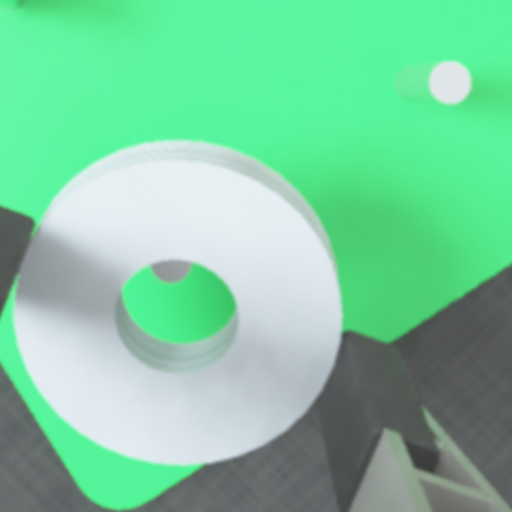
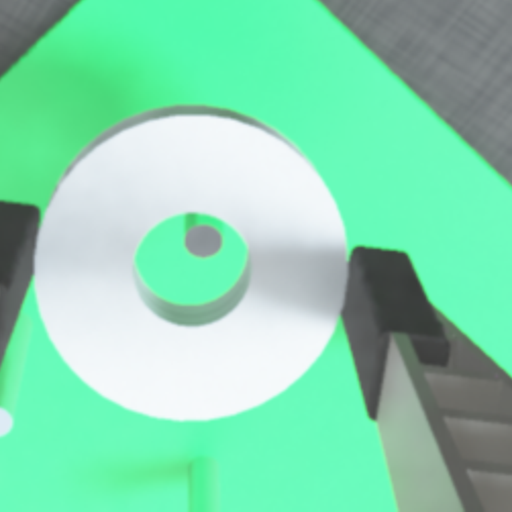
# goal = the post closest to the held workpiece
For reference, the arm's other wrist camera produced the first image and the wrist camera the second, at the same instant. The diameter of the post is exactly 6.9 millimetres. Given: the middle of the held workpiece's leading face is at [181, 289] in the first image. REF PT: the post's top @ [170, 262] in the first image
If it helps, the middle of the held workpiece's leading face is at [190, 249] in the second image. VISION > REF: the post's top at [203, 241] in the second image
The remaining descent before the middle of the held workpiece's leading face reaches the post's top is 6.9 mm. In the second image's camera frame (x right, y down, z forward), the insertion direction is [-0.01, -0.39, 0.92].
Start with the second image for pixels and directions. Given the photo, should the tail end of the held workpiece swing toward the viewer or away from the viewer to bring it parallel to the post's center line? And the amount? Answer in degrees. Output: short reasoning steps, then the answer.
If it were straight, the held workpiece would be seen about 34° from end-on
It's seen about 18° from end-on
Its tail end leans 34 - 18 = 16° toward the viewer, so its leading end points away from the viewer
=> 16° away
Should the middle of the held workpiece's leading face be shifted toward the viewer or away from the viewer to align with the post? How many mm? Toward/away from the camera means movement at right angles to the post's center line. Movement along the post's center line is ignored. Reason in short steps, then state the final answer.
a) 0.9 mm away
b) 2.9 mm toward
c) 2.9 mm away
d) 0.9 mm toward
Leading end at [190, 249], post at [203, 241]
Gap along the axis ≈ 6.9 mm
Pushed straight on, it lands at [190, 227]
Its miss has a component of 14.6 px toward the viewer
Scale that way ≈ 4.98 px/mm
Offset = 14.6 / 4.98 = 2.9 mm
=> c
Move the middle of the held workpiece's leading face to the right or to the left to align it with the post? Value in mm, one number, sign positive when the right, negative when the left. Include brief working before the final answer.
Leading end at [190, 249], post at [203, 241]
Gap along the axis ≈ 6.9 mm
Pushed straight on, it lands at [190, 227]
Its miss has a component of 12.9 px to the left
Scale that way ≈ 5.86 px/mm
Offset = 12.9 / 5.86 = 2.2 mm
=> 2.2
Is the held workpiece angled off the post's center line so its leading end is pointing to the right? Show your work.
Leading end at [190, 249]
10 mm back along its center line: [192, 269]
If it were straight, that would be at [189, 286]
The difference has a component of 2.4 px to the right
At about 6.38 px/mm, that's 2.4 / 6.38 = 0.4 mm
Its tail end leans asin(0.4 / 10) = 2° that way, so its leading end points to the left
=> no
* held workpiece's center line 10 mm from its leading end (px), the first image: [176, 317]
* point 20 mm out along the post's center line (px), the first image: [174, 280]
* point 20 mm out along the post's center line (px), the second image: [203, 313]
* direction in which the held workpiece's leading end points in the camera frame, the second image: [-0.05, -0.12, 0.99]
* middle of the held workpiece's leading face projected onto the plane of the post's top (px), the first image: [179, 282]
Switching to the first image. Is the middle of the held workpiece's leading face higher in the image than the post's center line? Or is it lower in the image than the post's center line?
lower
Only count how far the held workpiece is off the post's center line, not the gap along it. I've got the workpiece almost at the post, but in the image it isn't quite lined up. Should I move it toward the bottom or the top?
top
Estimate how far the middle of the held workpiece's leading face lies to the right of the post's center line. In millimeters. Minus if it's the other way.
1.5
